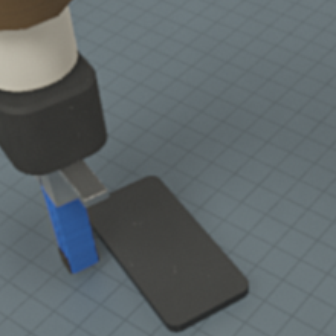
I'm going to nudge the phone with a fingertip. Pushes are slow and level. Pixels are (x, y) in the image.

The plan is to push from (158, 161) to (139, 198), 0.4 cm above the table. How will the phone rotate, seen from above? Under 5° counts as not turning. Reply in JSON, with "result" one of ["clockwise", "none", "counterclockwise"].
{"result": "counterclockwise"}
